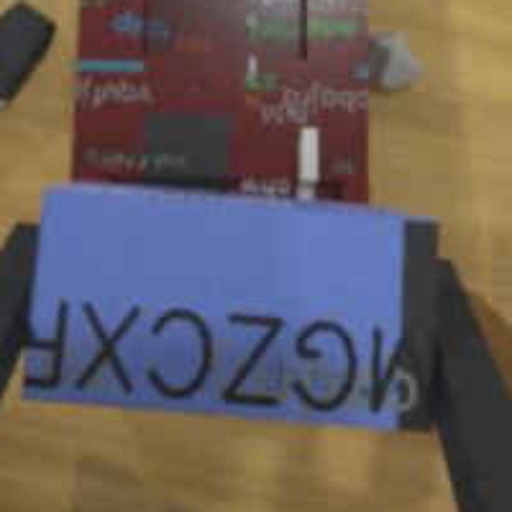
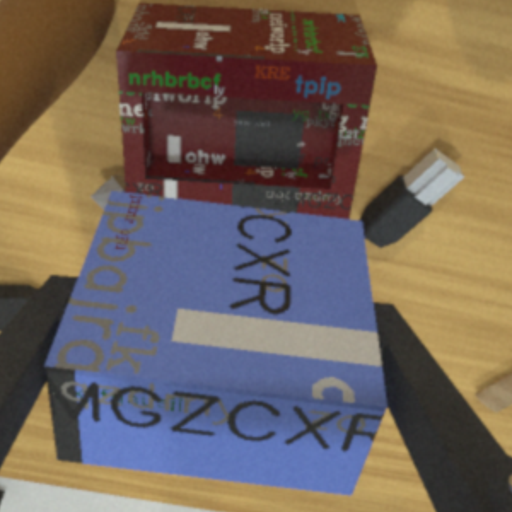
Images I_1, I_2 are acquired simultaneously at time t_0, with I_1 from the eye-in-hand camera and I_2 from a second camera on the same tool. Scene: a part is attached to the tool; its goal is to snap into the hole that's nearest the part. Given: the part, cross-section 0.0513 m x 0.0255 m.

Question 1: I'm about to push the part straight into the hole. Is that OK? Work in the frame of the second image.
No. Roll the part 3° anticlockwise, as seen from its tail end. Then guide it straight in.
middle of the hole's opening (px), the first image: [220, 241]
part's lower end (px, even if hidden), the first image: [222, 269]
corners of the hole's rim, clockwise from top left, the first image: [101, 174], [342, 180], [342, 311], [96, 304]
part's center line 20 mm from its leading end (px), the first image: [227, 284]
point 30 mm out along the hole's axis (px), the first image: [220, 259]
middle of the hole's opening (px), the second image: [240, 143]
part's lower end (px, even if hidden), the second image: [231, 250]
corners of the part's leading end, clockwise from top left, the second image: [114, 191], [358, 221], [336, 303], [116, 277]
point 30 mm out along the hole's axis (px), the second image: [236, 208]
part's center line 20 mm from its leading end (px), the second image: [223, 321]
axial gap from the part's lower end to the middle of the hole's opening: 44.8 mm
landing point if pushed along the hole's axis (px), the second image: [238, 143]
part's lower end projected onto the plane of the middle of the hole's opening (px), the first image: [222, 241]
